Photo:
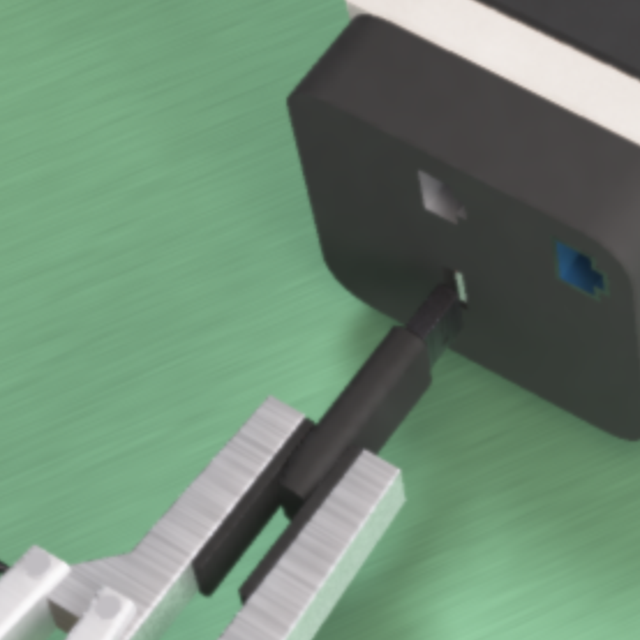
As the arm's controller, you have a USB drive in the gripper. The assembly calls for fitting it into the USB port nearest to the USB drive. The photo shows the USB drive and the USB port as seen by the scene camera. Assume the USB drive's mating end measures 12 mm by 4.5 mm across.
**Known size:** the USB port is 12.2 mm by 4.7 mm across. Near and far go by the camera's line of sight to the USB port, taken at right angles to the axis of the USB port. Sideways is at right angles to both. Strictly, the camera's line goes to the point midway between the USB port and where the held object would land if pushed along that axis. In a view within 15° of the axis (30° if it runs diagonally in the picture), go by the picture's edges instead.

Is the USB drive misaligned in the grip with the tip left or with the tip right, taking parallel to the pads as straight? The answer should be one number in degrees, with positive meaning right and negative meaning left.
0
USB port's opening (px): [454, 287]
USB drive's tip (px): [452, 304]
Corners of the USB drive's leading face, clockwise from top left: [439, 281], [460, 292], [464, 327], [443, 315]
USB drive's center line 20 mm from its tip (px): [387, 387]
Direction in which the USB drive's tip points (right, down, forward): [0.53, -0.68, 0.51]
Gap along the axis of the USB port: 3.0 mm
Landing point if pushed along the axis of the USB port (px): [461, 292]
